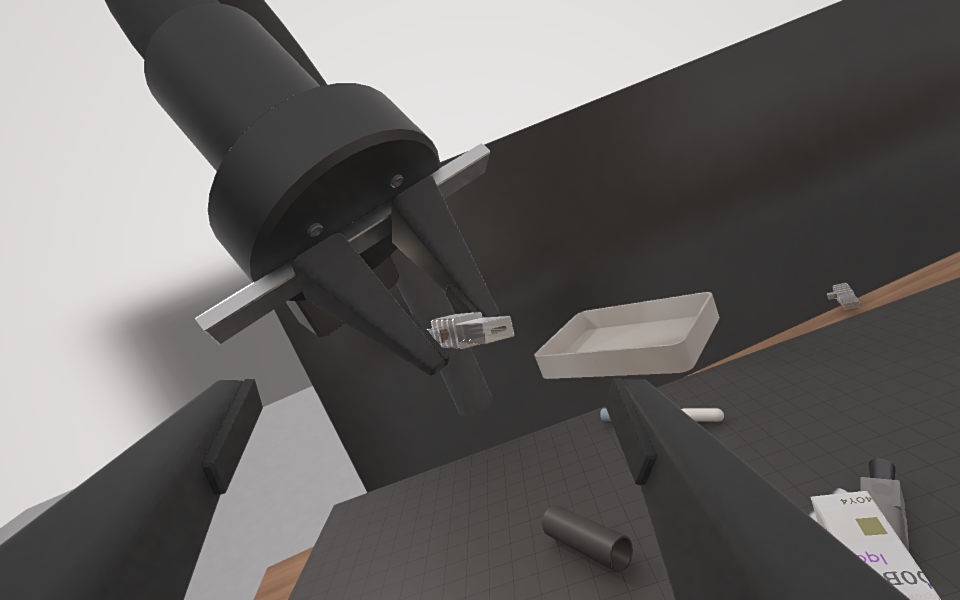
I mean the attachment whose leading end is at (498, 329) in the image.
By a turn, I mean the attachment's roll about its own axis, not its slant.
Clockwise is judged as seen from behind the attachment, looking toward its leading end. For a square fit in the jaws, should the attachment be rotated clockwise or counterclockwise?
clockwise
